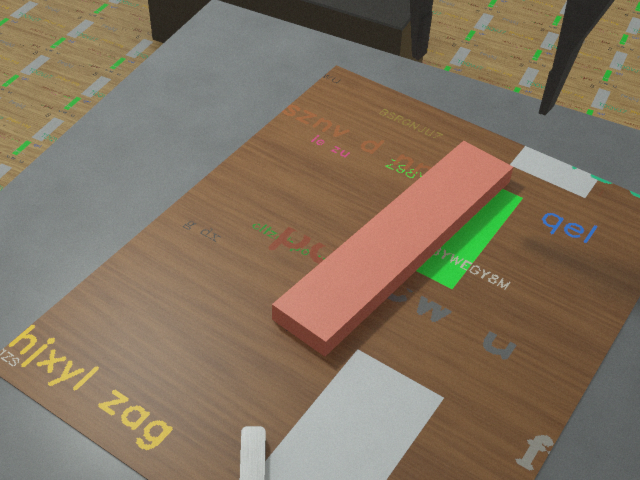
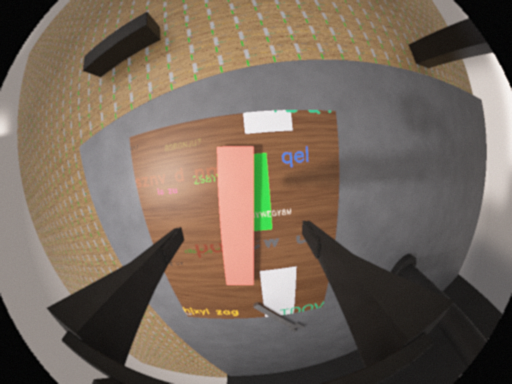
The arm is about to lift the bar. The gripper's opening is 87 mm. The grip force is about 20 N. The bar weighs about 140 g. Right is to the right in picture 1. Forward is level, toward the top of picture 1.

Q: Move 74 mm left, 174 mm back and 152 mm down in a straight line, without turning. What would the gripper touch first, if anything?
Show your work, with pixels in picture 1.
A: Path of the gripper's tip: (480, 82) to (357, 446)
Height above the table: 120 mm to -32 mm
After 167 mm, a finger hits the bar at (332, 302).
Answer: The bar
